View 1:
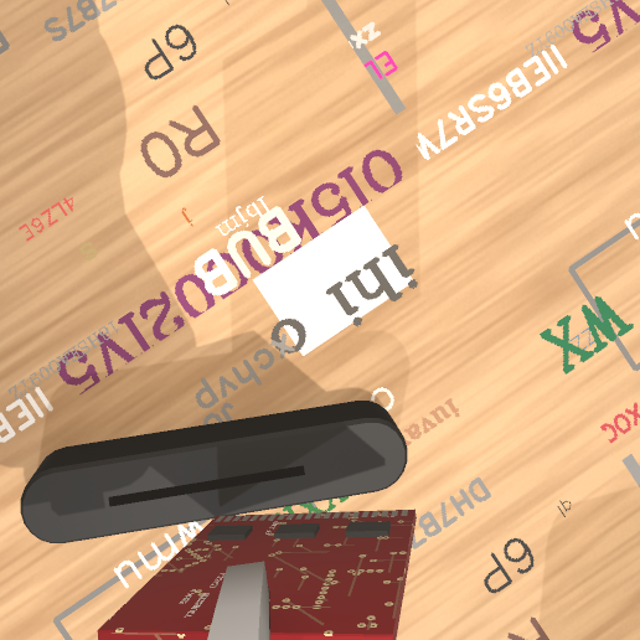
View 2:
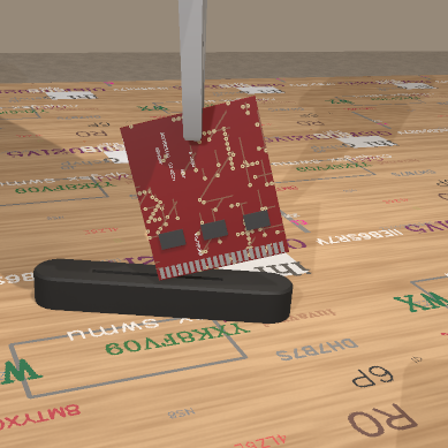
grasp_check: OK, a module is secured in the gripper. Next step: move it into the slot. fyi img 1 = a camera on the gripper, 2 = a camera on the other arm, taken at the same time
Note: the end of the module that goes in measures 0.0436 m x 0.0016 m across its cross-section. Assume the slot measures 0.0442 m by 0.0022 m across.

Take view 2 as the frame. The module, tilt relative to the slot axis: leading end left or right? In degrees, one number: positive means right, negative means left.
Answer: +16
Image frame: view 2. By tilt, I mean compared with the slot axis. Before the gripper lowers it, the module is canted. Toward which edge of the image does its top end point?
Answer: Left
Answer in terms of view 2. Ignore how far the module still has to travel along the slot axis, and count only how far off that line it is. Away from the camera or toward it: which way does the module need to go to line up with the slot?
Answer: away
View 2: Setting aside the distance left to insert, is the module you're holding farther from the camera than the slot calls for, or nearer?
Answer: Nearer
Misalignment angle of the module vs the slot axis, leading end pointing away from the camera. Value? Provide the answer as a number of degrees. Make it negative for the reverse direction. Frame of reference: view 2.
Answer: -14
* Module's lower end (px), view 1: (312, 516)
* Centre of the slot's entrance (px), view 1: (207, 485)
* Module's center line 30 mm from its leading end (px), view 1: (275, 576)
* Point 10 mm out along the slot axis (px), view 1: (204, 509)
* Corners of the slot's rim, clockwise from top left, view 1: (108, 497), (303, 465), (305, 474), (109, 506)
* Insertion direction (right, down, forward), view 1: [-0.04, 0.01, 1.00]
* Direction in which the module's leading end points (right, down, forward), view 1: [0.28, 0.18, 0.94]
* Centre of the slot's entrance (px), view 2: (157, 275)
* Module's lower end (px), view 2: (223, 266)
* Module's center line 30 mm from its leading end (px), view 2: (202, 176)
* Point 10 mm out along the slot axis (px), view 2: (158, 248)
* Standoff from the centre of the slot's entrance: 7.8 mm
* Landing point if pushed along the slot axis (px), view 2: (222, 287)
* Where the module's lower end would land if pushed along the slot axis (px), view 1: (308, 497)
